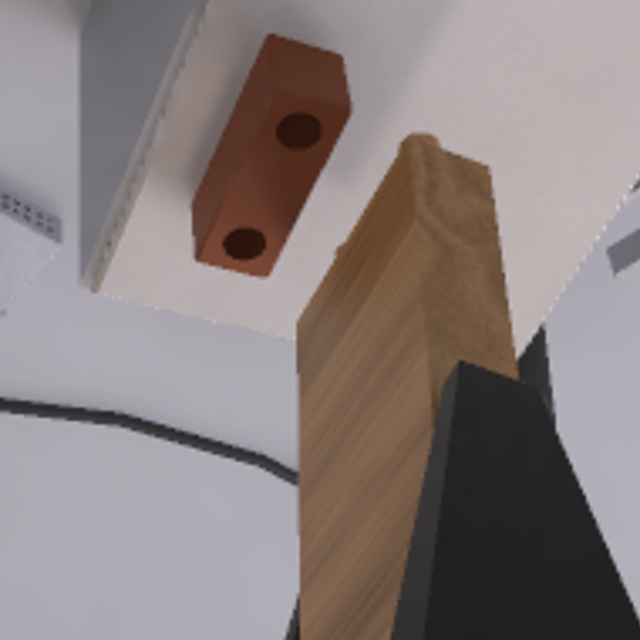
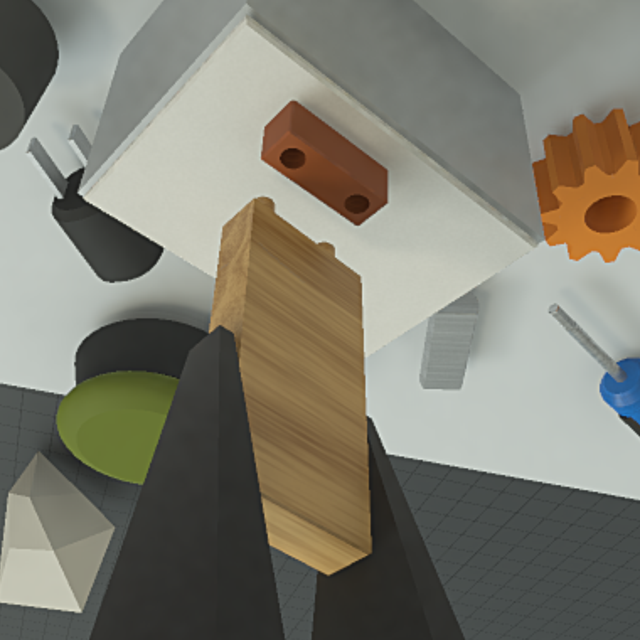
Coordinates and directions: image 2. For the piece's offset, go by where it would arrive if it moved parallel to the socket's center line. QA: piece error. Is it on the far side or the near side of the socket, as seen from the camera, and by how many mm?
Far side, 11.4 mm

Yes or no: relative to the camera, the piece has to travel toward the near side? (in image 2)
Yes

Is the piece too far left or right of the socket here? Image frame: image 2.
left

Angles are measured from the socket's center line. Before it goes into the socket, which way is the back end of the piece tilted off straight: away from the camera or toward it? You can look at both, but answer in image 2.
The back end is tilted 4° toward the camera.

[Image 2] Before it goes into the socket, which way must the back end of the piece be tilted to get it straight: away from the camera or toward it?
The back end must be tilted 4° away from the camera.

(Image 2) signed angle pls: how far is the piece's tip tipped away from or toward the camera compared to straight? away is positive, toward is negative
+4°

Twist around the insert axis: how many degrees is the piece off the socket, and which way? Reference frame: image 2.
2°, clockwise

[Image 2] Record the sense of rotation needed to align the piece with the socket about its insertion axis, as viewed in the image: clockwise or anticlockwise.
anticlockwise
